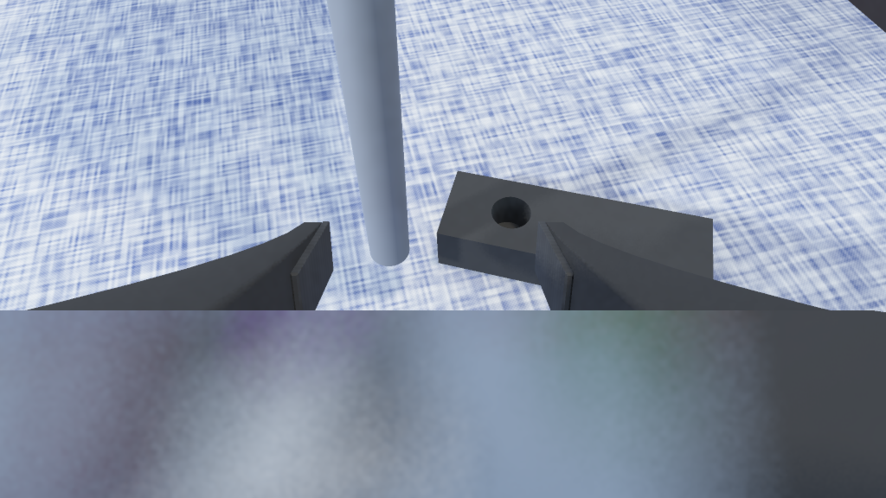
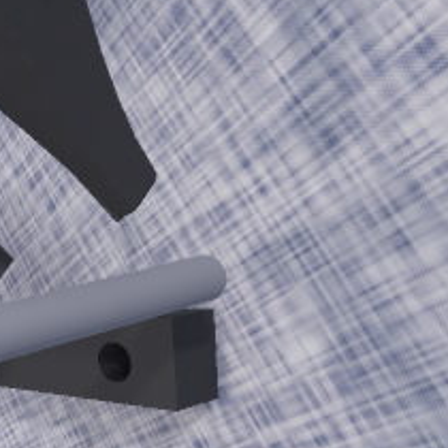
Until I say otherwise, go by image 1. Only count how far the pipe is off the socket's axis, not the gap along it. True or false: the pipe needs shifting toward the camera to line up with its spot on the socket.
False
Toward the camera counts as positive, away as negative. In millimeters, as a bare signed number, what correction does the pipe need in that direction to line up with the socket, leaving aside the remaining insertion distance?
-14.1
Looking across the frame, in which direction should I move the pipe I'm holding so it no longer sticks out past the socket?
To the right.
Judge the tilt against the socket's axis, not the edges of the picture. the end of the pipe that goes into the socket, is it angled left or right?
left
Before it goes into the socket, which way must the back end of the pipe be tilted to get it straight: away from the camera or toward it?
The back end must be tilted 2° toward the camera.
